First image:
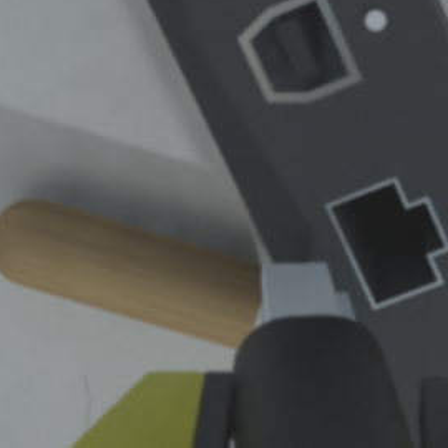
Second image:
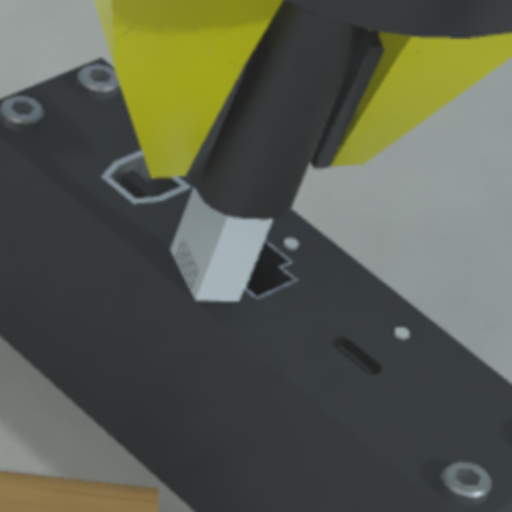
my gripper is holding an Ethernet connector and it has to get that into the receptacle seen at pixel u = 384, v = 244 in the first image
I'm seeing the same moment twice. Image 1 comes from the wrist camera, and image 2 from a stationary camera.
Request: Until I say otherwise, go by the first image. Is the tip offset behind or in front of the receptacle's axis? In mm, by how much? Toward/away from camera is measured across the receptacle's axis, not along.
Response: behind, 6.5 mm
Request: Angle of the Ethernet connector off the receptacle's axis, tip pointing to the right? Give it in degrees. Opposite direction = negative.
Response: -8.1
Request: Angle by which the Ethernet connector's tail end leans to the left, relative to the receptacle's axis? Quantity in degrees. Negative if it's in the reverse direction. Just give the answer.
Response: -8.1
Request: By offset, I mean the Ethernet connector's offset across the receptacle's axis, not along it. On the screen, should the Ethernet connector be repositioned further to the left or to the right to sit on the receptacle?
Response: It should be repositioned further to the right.
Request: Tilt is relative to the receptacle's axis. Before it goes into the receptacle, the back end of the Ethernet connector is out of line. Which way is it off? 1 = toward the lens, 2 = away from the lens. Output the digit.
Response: 1
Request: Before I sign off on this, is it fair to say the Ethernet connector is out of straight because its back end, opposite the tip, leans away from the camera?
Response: No
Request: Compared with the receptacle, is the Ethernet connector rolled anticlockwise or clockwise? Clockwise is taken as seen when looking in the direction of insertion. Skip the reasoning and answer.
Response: clockwise
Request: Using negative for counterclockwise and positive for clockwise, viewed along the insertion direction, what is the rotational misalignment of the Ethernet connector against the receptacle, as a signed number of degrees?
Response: +24.6°
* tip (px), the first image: (293, 315)
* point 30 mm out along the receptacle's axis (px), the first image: (392, 408)
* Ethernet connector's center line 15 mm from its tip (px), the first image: (307, 389)
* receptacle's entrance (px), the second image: (246, 264)
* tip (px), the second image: (203, 276)
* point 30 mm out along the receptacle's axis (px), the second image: (292, 96)
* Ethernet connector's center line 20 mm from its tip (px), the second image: (249, 159)
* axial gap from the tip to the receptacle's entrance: 4.1 mm
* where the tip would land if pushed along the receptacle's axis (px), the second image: (198, 298)
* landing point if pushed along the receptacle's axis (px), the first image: (295, 296)
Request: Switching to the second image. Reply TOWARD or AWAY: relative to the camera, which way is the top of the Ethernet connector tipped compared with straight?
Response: AWAY
